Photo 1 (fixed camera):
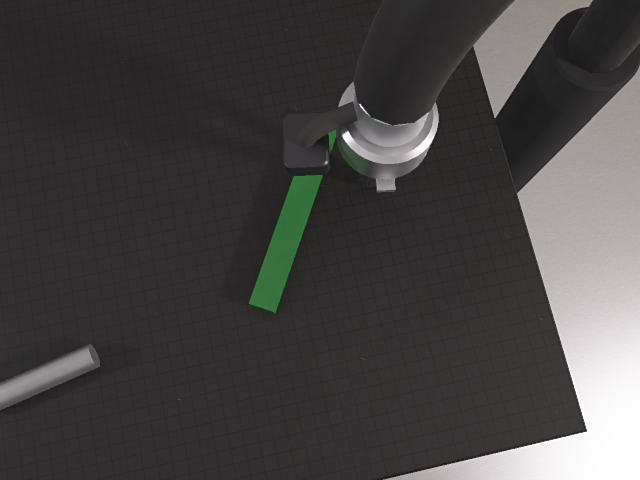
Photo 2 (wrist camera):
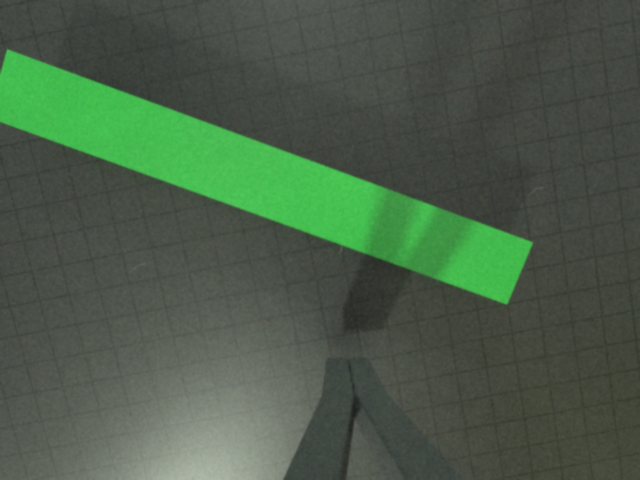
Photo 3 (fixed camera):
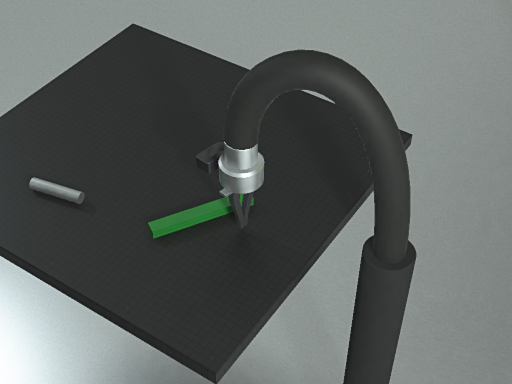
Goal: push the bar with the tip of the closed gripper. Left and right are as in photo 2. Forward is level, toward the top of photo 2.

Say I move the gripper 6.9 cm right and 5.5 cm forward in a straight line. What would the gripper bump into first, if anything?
The bar
